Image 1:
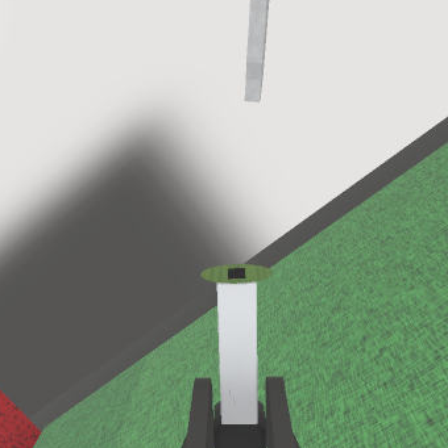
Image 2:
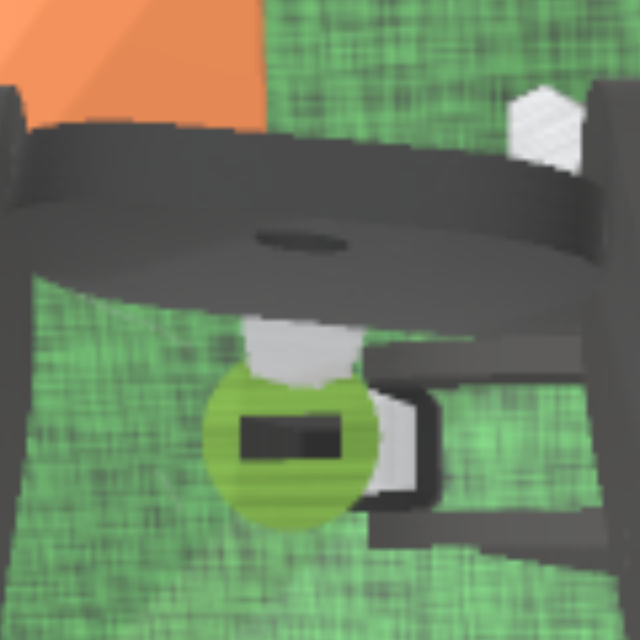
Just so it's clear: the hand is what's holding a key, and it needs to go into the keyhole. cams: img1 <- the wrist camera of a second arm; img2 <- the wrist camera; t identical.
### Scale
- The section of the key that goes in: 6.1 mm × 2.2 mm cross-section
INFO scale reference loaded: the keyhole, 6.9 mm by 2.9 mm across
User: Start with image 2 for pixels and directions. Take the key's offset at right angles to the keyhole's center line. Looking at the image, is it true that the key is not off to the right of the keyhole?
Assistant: No
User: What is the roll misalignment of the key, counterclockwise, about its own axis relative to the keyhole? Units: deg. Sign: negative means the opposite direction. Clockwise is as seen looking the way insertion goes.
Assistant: -5.9
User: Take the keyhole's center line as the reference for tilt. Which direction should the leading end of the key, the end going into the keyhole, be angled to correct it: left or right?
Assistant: right
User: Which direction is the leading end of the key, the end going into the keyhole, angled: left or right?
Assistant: left
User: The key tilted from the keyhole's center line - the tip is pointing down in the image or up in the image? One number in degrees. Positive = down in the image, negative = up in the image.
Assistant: +4.9
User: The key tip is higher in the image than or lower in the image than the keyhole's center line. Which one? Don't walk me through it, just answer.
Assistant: Higher
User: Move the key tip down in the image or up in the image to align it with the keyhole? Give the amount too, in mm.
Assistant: Down, 2.9 mm
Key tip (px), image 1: (252, 100)
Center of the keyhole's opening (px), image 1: (236, 273)
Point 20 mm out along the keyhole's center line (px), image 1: (234, 150)
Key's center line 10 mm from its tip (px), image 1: (258, 23)
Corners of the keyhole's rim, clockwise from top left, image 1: (227, 268), (244, 268), (245, 278), (227, 279)
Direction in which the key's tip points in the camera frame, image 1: [-0.04, 0.86, 0.51]
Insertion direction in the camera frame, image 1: [0.04, 0.93, 0.36]
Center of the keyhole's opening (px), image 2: (290, 437)
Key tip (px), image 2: (307, 367)
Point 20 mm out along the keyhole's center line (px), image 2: (233, 425)
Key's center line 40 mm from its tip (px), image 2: (305, 225)
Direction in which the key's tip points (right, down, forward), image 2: [0.03, 0.32, 0.95]
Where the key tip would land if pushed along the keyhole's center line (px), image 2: (374, 392)
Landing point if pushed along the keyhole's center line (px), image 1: (254, 282)
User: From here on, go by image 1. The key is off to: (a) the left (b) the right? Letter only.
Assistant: b
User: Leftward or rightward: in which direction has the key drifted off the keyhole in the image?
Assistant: Rightward
